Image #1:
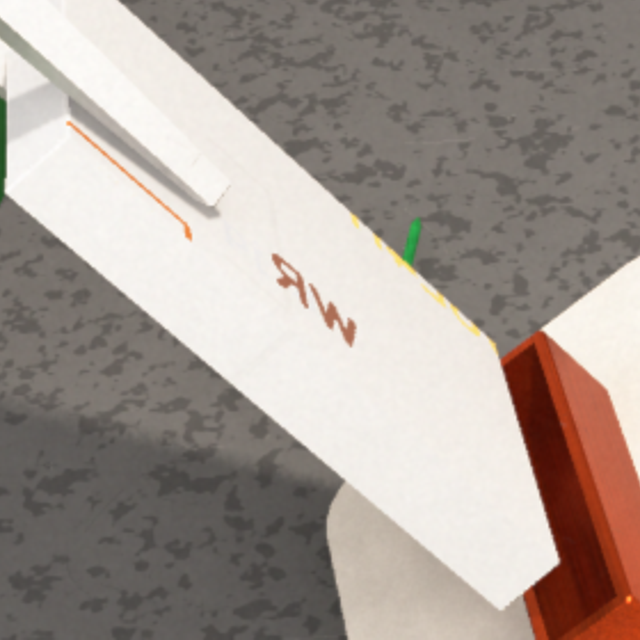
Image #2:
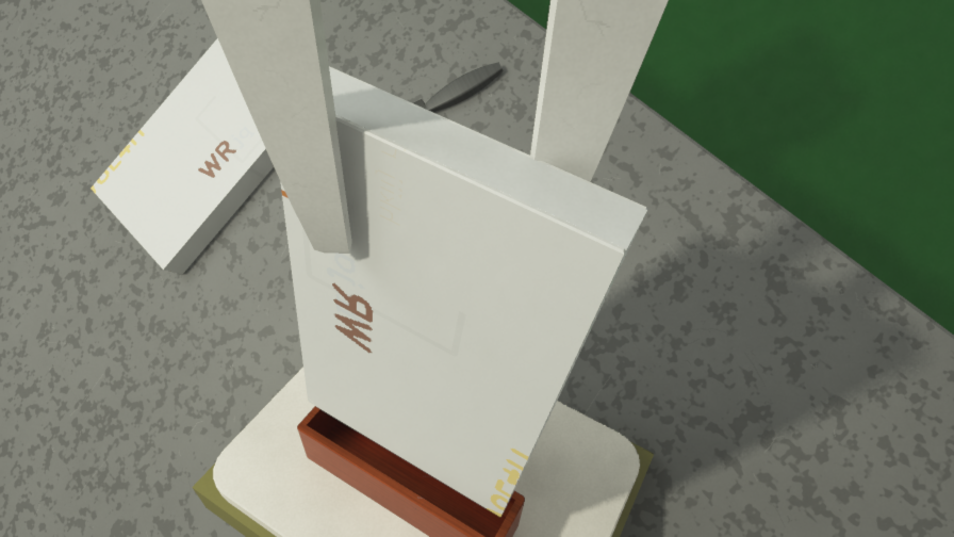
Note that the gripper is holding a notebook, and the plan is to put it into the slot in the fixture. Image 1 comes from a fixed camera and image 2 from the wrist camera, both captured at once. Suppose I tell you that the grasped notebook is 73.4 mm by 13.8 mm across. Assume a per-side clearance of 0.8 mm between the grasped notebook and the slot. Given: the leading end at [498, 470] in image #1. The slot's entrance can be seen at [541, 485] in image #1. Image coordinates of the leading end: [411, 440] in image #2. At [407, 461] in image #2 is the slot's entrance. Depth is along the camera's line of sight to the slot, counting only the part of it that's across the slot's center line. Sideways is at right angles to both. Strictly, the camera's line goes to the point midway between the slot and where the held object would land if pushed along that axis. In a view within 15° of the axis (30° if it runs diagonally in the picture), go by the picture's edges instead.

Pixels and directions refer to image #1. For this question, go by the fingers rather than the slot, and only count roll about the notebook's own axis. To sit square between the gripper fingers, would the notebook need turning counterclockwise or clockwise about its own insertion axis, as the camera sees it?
Counterclockwise

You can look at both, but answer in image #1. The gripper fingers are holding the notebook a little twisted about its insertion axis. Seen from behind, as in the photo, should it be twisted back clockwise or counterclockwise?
Counterclockwise

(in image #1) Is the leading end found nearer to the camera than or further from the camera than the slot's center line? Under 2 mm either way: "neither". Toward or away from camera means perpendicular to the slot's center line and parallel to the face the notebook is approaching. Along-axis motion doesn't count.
neither

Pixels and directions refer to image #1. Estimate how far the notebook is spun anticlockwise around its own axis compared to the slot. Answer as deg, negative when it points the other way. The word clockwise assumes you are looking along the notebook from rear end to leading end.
2

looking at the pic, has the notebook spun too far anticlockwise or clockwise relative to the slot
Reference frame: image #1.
anticlockwise

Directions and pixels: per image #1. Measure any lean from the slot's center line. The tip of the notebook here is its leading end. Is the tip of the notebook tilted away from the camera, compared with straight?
No

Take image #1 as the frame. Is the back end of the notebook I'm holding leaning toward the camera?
No.

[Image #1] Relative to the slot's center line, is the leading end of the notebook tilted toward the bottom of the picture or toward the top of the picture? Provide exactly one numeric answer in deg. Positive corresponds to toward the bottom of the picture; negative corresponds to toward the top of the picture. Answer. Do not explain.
0

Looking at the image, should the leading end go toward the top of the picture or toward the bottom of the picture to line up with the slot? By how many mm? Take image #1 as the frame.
Up, 3.1 mm
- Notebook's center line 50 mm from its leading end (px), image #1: [317, 310]
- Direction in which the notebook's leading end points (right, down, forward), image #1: [0.63, 0.63, 0.45]
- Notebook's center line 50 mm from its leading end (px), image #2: [423, 355]
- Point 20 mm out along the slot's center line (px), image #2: [404, 432]
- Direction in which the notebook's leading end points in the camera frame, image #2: [-0.14, 0.66, 0.74]
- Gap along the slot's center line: 9.2 mm
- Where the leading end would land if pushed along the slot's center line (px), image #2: [412, 453]
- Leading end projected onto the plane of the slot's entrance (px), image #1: [528, 495]

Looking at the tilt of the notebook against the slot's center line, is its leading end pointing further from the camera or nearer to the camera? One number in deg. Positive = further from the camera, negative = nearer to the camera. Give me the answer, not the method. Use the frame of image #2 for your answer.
2

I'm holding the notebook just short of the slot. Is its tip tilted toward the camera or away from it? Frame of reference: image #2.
Away from the camera.
